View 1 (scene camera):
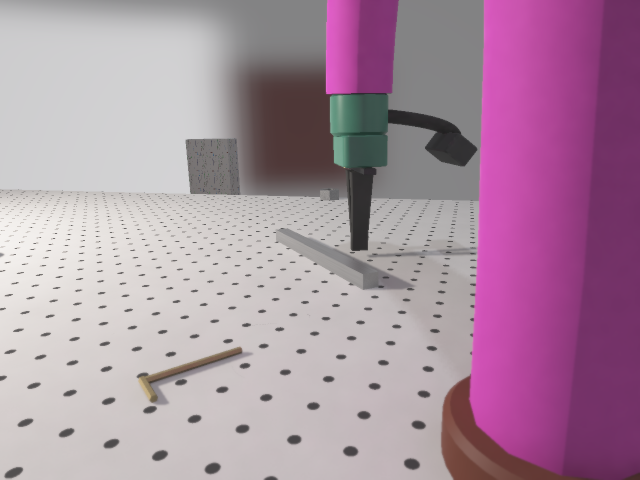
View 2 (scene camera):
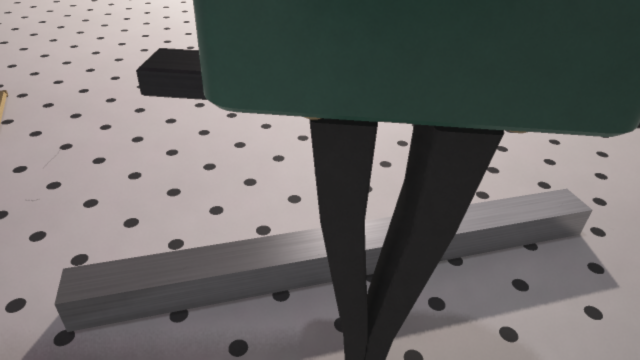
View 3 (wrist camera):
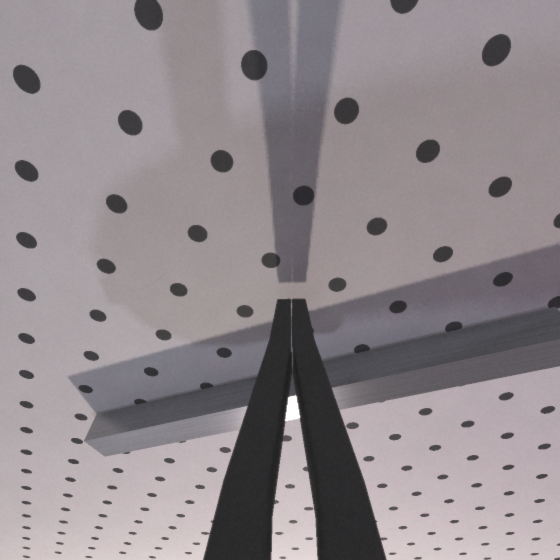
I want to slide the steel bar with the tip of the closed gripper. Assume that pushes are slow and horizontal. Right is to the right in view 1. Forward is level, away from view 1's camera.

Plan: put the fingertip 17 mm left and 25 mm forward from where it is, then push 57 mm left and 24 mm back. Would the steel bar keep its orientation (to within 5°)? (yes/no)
no
